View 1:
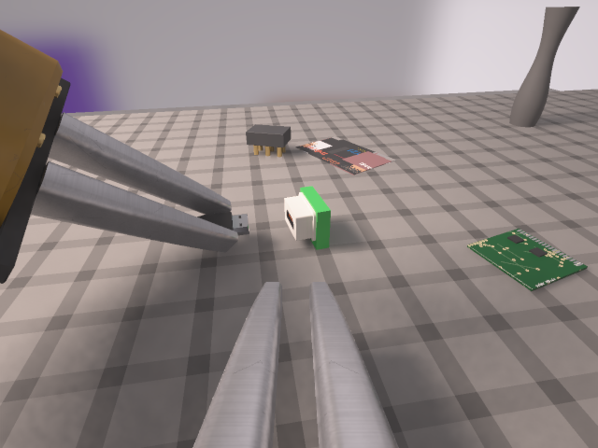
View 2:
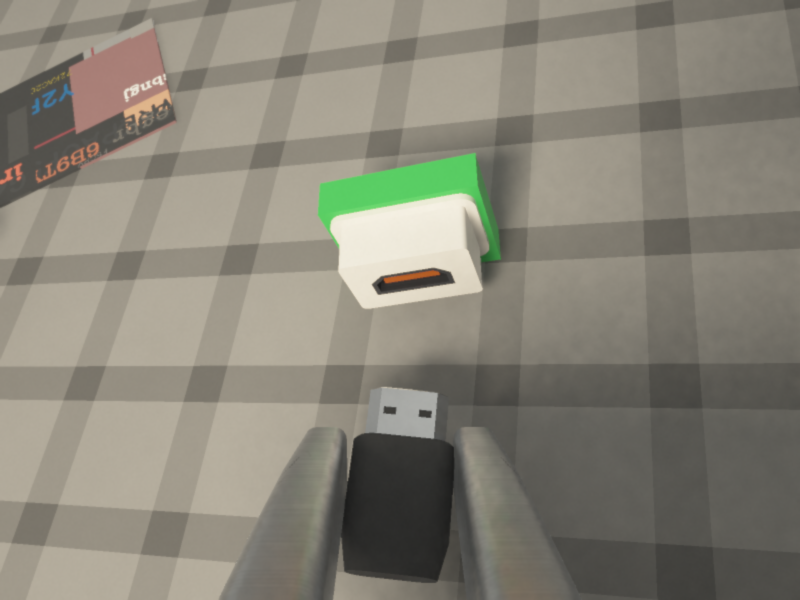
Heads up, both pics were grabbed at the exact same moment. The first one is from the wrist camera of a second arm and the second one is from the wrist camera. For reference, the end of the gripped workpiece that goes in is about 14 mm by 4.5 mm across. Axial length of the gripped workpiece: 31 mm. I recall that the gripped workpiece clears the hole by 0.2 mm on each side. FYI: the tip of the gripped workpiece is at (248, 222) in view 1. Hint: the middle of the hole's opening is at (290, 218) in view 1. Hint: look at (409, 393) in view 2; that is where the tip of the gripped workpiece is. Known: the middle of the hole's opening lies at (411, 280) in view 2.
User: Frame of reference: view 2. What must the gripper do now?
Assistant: Swing the gripped workpiece's rear end 6° right and 4° toward the camera, pivoting on its tip. Turn it 16° counterclockwise, as seen from its rear end. Shift the gripped workpiece 1 mm right and 2 mm away from the camera. Then guide it straight in.
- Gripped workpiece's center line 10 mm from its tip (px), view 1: (230, 224)
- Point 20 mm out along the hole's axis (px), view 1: (257, 224)
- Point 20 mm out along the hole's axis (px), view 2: (412, 372)
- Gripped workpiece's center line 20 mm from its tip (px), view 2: (398, 506)
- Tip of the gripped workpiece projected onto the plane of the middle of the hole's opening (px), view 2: (408, 274)
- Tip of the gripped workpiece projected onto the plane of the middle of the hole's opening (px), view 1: (289, 215)

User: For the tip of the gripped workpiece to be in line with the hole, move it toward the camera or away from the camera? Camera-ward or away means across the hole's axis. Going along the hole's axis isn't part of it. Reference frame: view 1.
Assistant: Away

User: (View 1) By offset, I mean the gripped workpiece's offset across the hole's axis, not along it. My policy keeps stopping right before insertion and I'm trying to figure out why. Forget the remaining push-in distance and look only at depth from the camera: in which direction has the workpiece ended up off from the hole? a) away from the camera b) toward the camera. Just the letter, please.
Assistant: b

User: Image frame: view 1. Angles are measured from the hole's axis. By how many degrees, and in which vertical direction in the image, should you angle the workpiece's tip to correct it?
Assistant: 2° up

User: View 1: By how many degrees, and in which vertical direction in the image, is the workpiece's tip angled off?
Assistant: 2° down
